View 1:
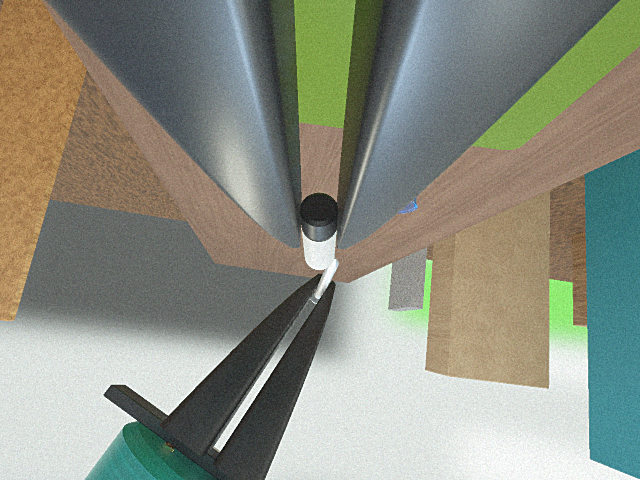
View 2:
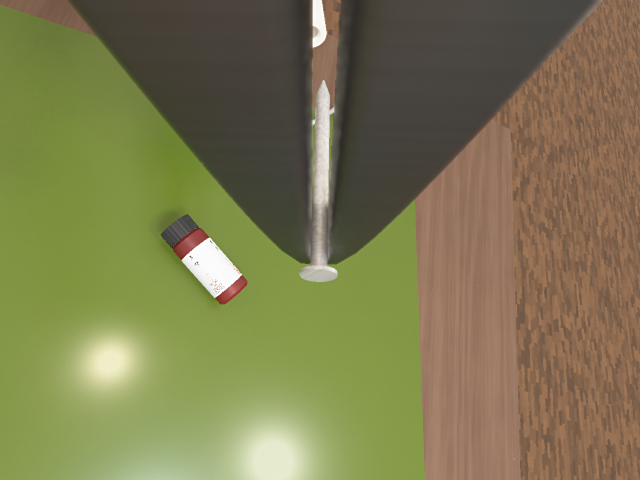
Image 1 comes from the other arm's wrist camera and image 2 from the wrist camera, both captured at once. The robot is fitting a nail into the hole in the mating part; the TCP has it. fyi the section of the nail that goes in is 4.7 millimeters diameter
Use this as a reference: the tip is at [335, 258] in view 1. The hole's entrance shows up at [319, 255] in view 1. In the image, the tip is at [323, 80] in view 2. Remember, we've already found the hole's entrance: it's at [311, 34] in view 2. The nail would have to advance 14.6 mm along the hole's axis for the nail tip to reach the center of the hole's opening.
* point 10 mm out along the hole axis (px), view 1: [319, 264]
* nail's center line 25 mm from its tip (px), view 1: [328, 274]
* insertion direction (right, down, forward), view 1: [-0.01, -0.38, -0.92]
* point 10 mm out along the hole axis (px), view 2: [313, 55]
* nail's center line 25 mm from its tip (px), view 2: [321, 138]
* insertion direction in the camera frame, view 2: [-0.10, -0.91, 0.41]
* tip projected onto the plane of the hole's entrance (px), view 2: [319, 50]
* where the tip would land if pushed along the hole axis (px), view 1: [336, 244]

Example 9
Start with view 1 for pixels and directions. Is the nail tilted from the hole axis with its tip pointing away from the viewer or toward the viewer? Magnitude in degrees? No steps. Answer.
toward, 3 degrees

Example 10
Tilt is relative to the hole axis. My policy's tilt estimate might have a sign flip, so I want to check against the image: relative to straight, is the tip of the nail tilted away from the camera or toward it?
The tip is tilted toward the camera.

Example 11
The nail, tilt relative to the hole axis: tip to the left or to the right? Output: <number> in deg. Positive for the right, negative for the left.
6

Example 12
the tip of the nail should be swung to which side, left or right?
left

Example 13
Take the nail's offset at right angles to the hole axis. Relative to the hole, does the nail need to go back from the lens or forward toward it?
Forward toward the lens, 4.6 mm.

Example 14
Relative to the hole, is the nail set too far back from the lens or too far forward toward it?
Too far back from the lens, 4.6 mm.

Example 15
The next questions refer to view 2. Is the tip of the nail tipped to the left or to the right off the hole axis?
right

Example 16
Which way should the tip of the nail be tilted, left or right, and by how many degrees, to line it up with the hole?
Left, 7 degrees

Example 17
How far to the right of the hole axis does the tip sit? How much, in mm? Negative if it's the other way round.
2.2

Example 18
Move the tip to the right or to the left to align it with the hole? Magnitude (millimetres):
left, 2.2 mm
